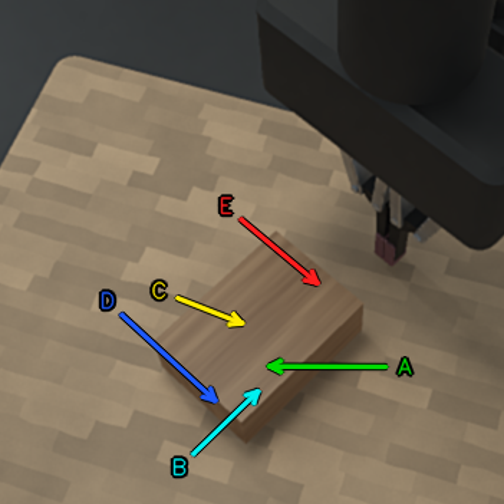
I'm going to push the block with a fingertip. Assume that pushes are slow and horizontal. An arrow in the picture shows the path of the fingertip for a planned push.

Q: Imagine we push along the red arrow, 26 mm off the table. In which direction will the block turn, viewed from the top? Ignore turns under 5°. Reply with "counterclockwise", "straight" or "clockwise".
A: clockwise
